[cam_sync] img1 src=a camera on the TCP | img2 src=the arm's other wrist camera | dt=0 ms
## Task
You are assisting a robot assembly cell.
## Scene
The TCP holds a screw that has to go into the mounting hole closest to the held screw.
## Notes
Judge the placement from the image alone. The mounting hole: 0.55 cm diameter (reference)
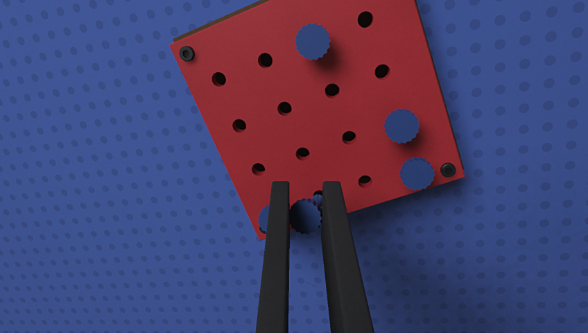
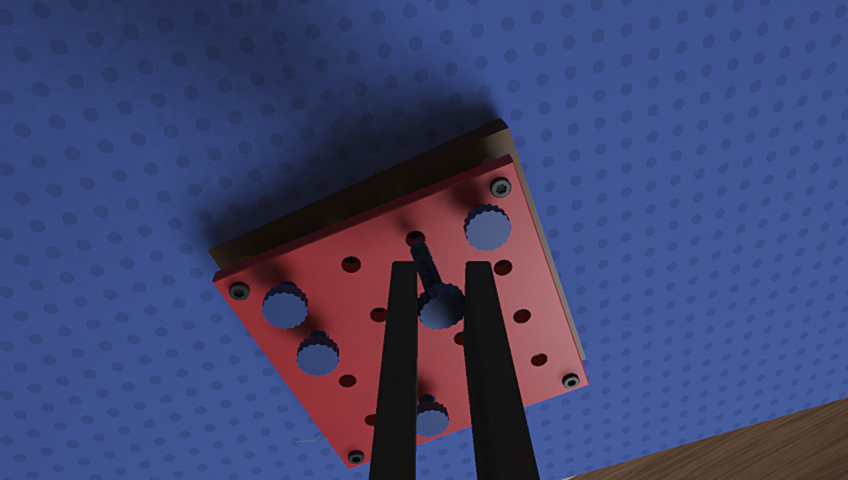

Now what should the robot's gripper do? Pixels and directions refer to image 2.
Tilt the screw's back end 7.7° left and 10.2° closer to the camera, pivoting on its tip. Then guide it straight in.
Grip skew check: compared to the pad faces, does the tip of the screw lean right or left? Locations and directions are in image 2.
left
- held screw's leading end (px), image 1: x=318, y=200
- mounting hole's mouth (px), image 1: x=319, y=196
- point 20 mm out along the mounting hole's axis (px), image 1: x=317, y=218
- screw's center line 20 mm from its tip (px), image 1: x=307, y=214
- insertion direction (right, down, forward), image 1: [0.10, -0.33, 0.94]
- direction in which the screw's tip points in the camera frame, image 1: [0.25, -0.17, 0.95]
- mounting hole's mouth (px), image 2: x=415, y=239
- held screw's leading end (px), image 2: x=418, y=248
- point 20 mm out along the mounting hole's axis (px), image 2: x=422, y=280
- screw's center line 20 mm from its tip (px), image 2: x=438, y=300
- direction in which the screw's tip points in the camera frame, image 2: [-0.25, -0.61, 0.75]
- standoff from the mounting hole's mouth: 4.4 mm
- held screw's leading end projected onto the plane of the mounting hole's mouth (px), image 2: x=417, y=240
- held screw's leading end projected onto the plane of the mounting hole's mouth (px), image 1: x=318, y=195
